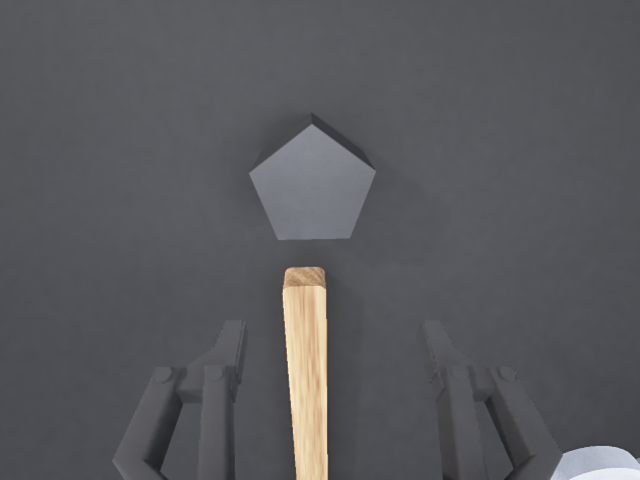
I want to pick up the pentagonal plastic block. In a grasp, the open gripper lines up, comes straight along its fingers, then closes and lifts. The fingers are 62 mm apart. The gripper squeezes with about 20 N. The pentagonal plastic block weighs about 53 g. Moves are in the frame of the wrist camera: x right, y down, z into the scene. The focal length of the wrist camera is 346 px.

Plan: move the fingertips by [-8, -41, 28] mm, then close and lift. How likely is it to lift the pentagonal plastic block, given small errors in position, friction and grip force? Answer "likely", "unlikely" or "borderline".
likely

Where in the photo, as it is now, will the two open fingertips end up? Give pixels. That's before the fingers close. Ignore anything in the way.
[243, 217] and [383, 219]

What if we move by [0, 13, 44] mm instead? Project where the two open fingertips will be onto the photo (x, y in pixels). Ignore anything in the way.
[266, 332] and [392, 332]

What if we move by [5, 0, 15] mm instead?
[266, 318] and [419, 319]

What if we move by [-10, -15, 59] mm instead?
[251, 271] and [368, 272]

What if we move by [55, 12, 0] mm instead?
[399, 360] and [568, 360]

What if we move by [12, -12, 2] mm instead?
[282, 293] and [450, 294]

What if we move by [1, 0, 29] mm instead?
[263, 311] and [402, 311]

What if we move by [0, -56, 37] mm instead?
[263, 188] and [396, 190]
